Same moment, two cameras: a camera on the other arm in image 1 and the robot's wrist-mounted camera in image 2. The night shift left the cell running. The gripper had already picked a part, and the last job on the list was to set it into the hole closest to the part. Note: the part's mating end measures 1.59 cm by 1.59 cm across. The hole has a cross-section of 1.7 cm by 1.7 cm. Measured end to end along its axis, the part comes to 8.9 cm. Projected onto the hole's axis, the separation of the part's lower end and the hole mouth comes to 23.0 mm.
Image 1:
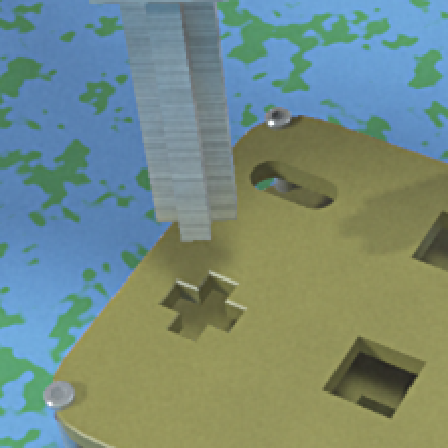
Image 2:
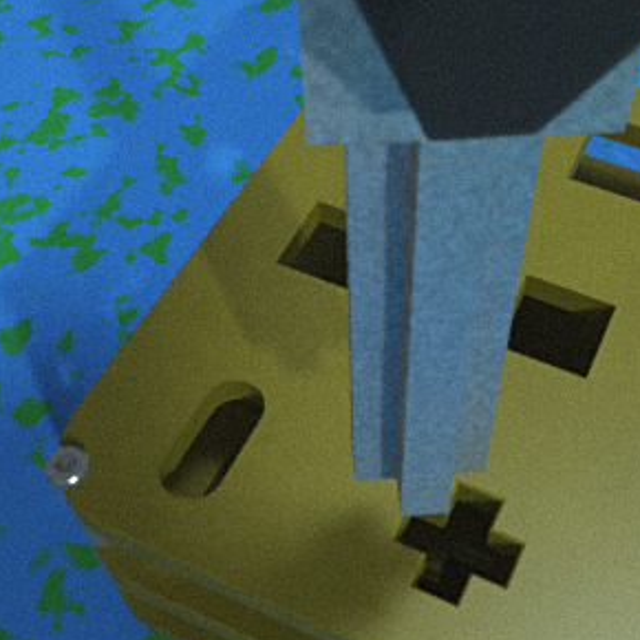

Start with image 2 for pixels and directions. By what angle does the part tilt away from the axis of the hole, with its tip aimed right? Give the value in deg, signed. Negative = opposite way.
-1
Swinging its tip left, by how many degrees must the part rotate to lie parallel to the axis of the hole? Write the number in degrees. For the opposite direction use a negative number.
-1
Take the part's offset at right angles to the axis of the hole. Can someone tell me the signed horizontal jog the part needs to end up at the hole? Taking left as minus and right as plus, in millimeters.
+6.2 mm
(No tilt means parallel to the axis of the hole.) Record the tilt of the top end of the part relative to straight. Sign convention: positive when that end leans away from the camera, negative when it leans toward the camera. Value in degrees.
2°
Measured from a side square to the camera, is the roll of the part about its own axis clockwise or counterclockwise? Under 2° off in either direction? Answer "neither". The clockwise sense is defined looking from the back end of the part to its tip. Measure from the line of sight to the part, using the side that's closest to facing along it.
Counterclockwise
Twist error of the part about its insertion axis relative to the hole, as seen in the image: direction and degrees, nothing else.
counterclockwise 30°
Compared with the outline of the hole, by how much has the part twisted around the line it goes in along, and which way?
Anticlockwise, 30°.
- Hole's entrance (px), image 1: (202, 305)
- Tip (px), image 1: (197, 210)
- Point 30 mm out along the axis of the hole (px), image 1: (184, 209)
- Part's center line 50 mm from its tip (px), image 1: (170, 15)
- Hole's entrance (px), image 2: (457, 541)
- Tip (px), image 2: (417, 456)
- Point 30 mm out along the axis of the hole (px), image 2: (471, 434)
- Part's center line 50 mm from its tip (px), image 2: (439, 157)
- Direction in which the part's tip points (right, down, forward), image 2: [-0.04, 0.62, 0.78]
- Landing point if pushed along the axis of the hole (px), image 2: (413, 534)
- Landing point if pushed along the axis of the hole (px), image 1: (210, 283)
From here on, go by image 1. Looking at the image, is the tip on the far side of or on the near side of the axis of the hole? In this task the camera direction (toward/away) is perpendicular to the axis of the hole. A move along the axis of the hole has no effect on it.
Far side
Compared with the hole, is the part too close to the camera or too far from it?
Too far
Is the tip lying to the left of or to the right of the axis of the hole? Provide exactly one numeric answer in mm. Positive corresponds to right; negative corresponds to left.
2.5
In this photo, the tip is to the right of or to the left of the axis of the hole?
Right
